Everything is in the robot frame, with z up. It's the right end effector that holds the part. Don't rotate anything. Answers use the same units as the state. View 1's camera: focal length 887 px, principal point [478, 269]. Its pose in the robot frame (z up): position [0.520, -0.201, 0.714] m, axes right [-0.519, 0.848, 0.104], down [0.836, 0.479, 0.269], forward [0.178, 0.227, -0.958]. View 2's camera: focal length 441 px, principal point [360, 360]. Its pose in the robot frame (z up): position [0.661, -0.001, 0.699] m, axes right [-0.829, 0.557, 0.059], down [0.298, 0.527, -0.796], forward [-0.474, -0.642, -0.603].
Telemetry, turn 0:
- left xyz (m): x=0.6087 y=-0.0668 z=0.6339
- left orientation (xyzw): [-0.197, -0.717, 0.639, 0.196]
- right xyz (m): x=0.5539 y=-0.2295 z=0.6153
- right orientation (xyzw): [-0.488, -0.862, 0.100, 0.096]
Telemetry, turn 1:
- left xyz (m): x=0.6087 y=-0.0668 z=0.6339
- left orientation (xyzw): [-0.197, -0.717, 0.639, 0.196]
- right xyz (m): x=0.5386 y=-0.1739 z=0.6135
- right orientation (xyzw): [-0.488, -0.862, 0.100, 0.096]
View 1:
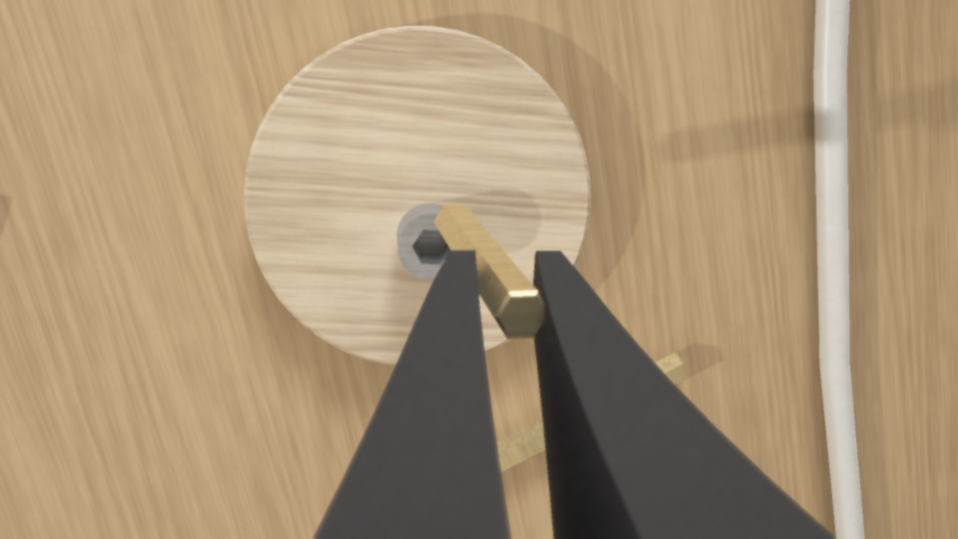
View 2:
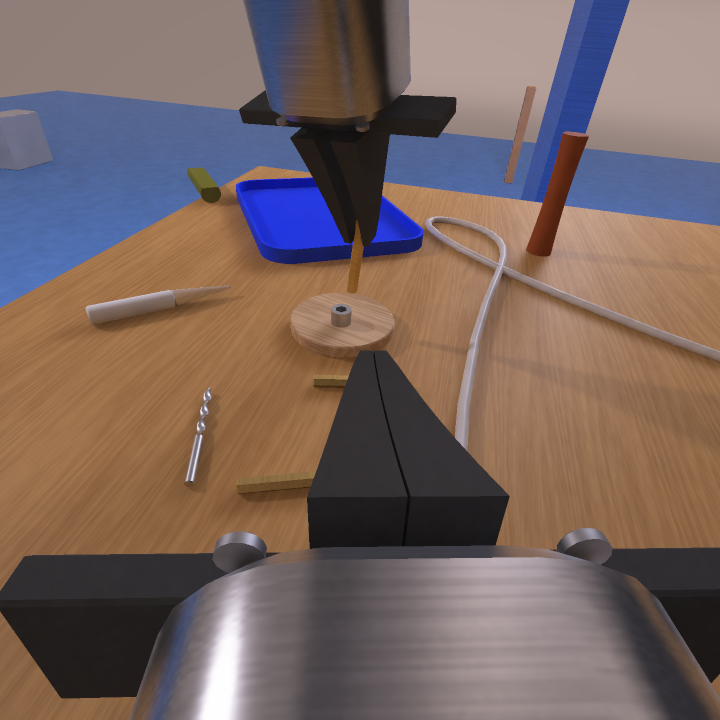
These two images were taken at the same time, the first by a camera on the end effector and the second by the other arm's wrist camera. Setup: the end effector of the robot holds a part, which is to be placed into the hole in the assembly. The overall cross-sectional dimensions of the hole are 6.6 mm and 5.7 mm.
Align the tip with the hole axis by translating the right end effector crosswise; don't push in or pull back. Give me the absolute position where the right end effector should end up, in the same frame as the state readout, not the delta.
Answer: x=0.5455 y=-0.1730 z=0.6135
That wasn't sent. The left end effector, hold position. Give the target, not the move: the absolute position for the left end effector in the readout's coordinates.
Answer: x=0.6087 y=-0.0668 z=0.6339
